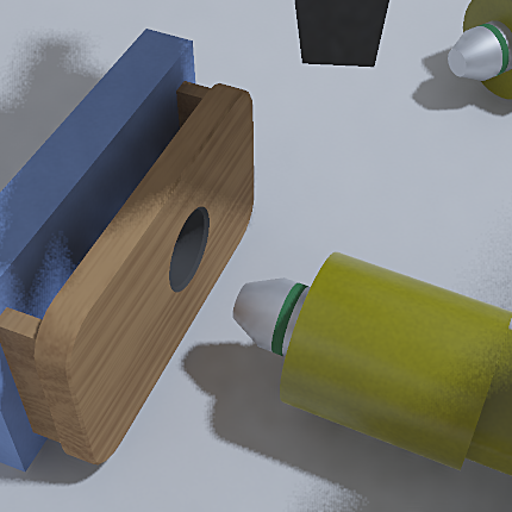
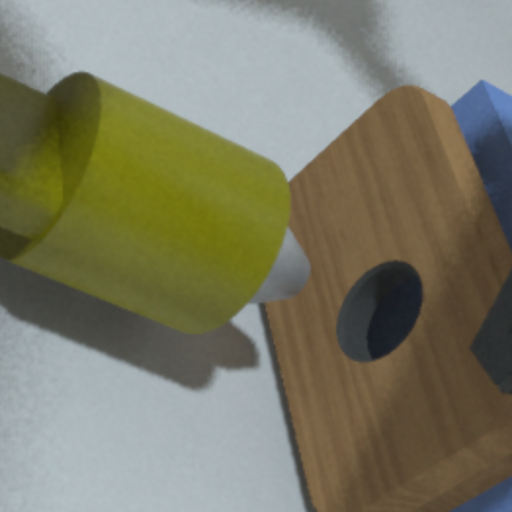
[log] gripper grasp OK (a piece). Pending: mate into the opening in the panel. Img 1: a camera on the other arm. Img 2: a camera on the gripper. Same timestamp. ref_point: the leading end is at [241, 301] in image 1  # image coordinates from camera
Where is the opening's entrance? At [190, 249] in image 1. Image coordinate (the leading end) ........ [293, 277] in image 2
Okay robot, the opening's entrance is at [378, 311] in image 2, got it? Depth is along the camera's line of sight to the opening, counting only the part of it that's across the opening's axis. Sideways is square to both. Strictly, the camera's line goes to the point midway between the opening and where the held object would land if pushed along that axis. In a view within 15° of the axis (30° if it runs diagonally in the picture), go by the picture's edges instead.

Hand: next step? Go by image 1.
Move the piece 5.2 mm up in the image. Then guide it straight in.
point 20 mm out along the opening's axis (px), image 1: [307, 287]
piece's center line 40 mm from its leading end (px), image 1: [489, 391]
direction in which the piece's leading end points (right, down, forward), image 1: [-0.93, -0.31, 0.22]
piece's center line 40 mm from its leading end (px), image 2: [38, 164]
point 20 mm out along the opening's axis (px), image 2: [261, 259]
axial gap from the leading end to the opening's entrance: 10.5 mm
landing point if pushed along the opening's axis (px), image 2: [352, 303]
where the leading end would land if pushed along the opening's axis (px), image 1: [180, 280]
